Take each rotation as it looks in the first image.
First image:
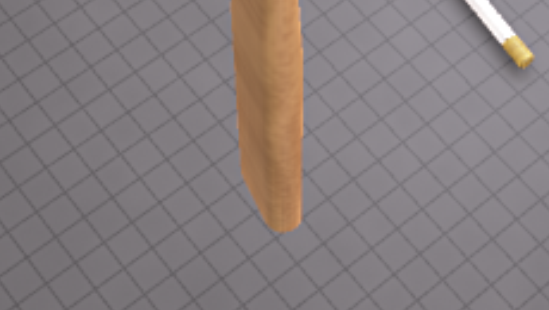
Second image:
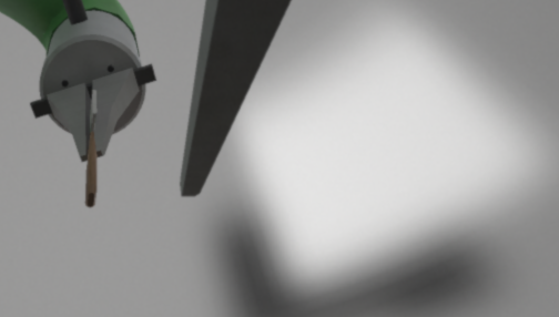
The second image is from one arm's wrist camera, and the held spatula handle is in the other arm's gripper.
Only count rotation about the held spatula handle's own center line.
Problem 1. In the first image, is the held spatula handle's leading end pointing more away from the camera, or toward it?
Away
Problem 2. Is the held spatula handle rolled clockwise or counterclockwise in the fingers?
Counterclockwise
